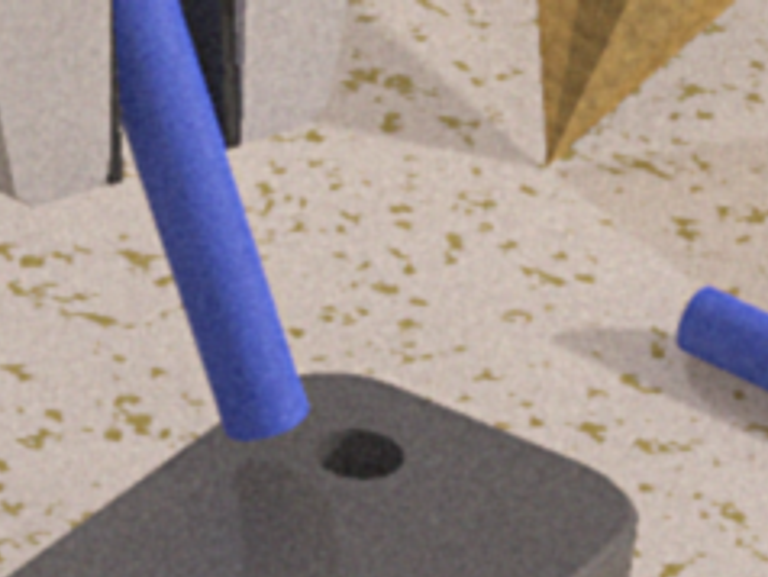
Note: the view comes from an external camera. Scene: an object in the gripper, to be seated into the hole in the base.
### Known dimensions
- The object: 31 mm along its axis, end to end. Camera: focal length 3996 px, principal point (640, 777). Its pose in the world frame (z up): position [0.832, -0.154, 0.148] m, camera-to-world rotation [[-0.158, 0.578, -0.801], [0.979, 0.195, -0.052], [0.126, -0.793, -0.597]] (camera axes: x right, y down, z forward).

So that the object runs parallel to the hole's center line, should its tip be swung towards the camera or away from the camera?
Away

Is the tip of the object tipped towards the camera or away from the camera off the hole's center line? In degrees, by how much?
5° towards

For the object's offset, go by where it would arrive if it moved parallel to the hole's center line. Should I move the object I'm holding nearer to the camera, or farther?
I should move it farther.

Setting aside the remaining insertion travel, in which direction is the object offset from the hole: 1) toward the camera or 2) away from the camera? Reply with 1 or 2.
1

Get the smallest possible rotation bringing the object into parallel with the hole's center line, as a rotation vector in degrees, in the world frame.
[-21, 1, 0]

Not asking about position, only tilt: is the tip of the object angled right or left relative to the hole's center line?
Right

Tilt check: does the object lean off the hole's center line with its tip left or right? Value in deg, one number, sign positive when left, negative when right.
-21

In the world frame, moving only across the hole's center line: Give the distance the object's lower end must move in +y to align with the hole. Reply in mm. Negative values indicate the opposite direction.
5.3

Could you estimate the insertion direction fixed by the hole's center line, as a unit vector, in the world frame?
[0.00, 0.00, -1.00]

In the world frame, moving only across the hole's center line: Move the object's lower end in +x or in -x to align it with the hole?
-x
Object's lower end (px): (266, 418)
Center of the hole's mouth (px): (358, 454)
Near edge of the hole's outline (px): (356, 479)
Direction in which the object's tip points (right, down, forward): [0.24, 0.82, 0.52]
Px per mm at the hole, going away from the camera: 9.1
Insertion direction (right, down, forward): [-0.13, 0.79, 0.60]
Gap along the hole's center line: 2.5 mm
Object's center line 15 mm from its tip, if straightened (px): (284, 194)
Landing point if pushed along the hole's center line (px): (263, 454)
